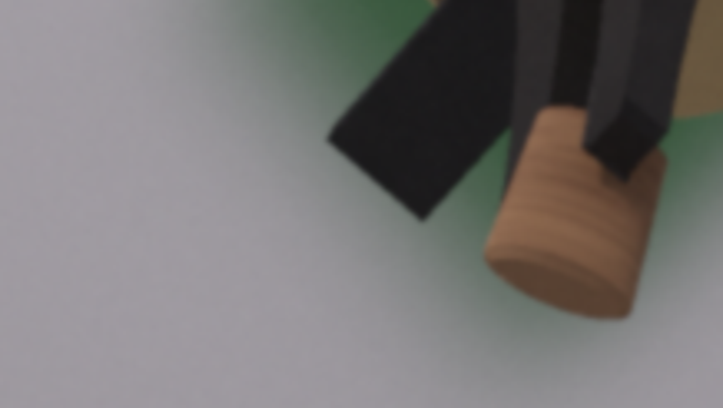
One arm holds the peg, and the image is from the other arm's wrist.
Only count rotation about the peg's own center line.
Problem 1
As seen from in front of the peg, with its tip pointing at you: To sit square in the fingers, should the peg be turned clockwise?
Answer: Yes
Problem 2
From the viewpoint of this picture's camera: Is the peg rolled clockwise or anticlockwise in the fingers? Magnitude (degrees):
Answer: Anticlockwise, 23 degrees
